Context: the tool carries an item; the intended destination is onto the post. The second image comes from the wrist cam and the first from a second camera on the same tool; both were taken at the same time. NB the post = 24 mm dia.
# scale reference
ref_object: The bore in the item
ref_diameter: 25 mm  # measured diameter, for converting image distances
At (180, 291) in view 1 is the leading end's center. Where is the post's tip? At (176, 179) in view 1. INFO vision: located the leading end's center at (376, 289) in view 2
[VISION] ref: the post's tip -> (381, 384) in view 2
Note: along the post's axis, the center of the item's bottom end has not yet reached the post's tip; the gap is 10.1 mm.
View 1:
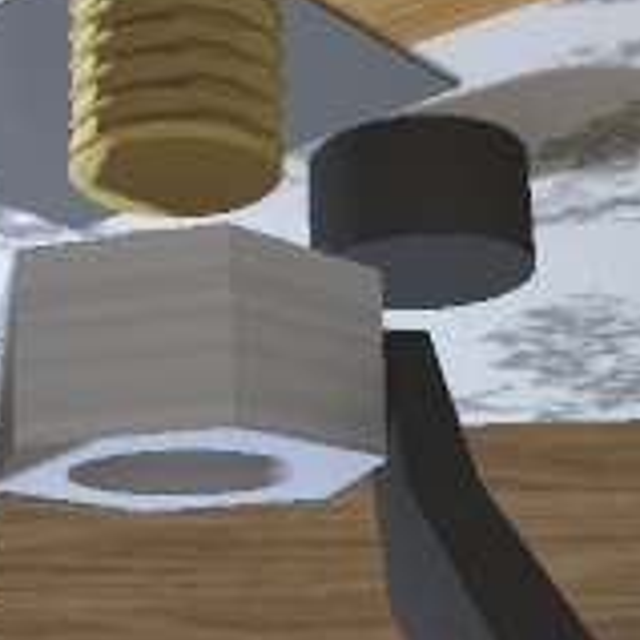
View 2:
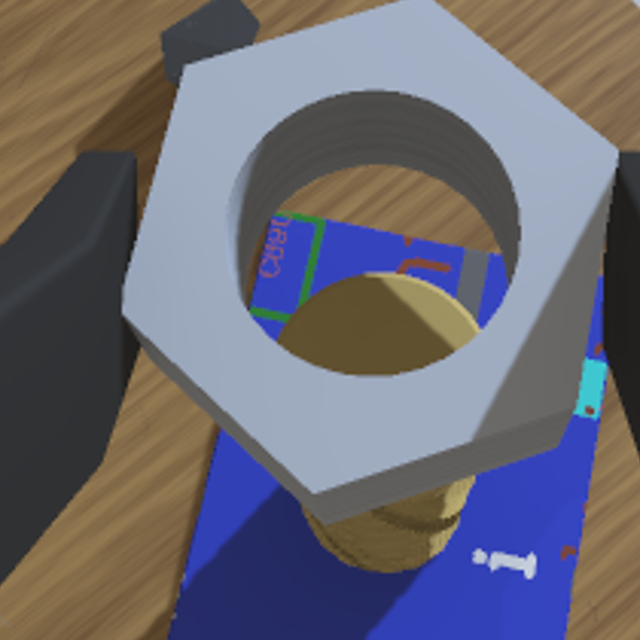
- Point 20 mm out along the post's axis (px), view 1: (177, 358)
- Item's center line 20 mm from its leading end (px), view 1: (183, 470)
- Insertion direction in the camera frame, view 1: [-0.01, -0.96, 0.29]
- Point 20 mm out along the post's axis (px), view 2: (380, 344)
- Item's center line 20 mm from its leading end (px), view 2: (372, 229)
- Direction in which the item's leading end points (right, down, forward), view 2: [0.02, 0.40, 0.92]
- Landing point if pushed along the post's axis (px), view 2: (377, 312)
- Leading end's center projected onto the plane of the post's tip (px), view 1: (180, 205)
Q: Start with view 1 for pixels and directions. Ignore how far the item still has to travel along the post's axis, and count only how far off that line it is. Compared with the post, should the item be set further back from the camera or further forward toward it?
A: Further forward
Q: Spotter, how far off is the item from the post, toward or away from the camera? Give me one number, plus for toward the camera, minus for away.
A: -7.2 mm
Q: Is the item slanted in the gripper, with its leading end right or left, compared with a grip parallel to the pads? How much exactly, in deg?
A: Left, 1 degree
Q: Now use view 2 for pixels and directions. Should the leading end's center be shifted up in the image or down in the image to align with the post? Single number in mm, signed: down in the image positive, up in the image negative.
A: 7.2
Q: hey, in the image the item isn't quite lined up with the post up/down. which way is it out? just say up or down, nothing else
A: up
